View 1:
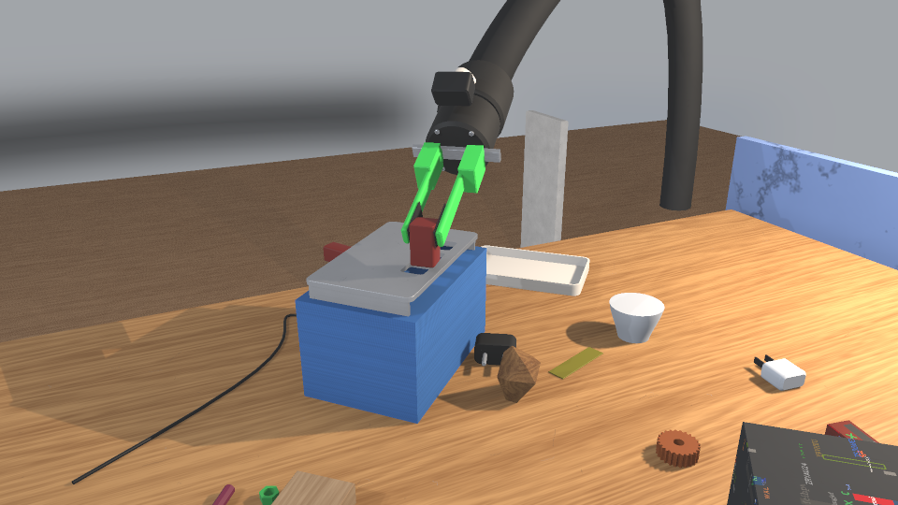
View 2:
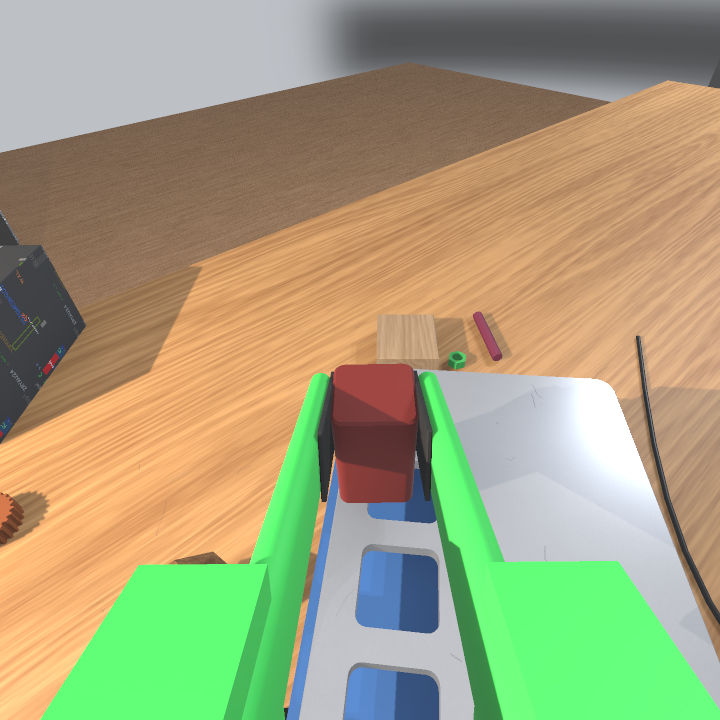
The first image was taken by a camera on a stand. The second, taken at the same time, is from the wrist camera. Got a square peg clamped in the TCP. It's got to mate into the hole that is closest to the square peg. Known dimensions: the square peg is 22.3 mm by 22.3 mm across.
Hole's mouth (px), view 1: x=416, y=268
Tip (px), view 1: x=425, y=262
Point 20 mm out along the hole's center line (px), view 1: x=415, y=247
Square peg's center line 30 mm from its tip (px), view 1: x=424, y=230
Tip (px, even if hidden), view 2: x=375, y=472
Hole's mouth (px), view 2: x=404, y=489
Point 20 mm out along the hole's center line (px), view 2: x=406, y=452
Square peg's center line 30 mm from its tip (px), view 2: x=374, y=410
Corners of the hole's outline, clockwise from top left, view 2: x=373, y=457, x=438, y=462, x=439, y=524, x=366, y=517
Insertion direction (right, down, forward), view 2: [0.02, 0.73, 0.68]
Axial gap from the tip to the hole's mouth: 7.6 mm
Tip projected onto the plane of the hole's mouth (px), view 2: x=376, y=485
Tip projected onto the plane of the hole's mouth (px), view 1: x=425, y=270

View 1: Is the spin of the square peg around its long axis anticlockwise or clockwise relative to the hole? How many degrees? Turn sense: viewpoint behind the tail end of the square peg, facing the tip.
Anticlockwise, 6.0°

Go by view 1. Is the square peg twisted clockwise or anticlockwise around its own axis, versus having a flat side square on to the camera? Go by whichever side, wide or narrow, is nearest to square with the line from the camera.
Clockwise

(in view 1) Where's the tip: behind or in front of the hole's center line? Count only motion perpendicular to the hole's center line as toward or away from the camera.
In front

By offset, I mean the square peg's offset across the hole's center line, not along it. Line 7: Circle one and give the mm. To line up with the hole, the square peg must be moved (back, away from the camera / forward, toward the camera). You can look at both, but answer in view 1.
Back, away from the camera, 4.3 mm

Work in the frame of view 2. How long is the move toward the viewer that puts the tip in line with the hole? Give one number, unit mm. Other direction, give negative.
1.0
